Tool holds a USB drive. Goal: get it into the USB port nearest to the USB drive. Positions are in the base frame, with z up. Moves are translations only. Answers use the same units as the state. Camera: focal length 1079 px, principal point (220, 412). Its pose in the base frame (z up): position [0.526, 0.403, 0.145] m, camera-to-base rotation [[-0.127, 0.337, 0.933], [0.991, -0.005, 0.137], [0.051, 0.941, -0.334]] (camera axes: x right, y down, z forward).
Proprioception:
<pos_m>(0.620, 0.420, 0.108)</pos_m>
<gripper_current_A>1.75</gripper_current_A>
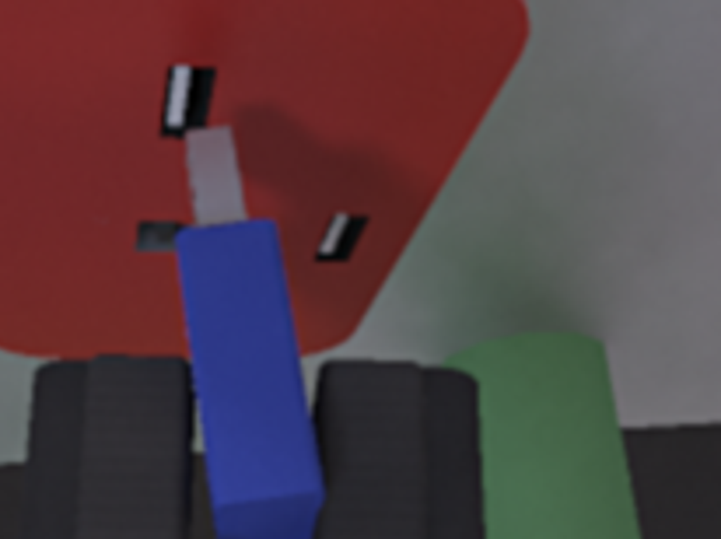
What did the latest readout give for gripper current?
1.75 A
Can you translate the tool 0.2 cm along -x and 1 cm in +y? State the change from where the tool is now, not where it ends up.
(-0.002, 0.010, 0.000)
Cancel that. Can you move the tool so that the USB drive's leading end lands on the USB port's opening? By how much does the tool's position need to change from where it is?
(0.001, -0.002, -0.007)
